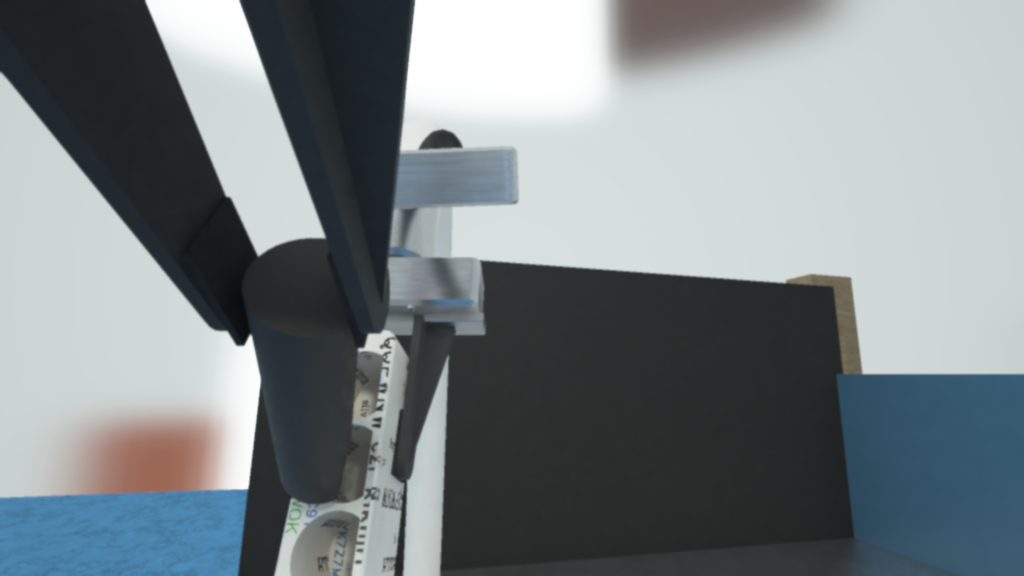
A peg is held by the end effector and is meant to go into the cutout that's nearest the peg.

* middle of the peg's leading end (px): (322, 464)
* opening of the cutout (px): (347, 462)
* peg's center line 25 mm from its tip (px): (321, 439)
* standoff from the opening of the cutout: 5.9 mm
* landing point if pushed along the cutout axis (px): (327, 466)
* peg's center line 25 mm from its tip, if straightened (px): (296, 454)

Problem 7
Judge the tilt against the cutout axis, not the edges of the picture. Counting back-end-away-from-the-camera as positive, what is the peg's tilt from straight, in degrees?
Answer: -12 degrees

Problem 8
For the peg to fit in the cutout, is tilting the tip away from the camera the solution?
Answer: No

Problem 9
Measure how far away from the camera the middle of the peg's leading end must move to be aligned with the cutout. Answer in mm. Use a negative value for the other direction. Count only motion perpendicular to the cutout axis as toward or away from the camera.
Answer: -7.1

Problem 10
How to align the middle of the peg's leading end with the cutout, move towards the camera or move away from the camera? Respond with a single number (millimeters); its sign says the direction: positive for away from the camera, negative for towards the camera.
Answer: -7.1

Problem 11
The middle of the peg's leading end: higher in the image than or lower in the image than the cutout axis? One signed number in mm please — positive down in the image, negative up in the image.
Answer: 4.3

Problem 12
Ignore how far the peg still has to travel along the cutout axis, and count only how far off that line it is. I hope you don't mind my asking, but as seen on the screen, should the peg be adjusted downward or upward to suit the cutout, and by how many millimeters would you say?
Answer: Upward, 4.3 mm
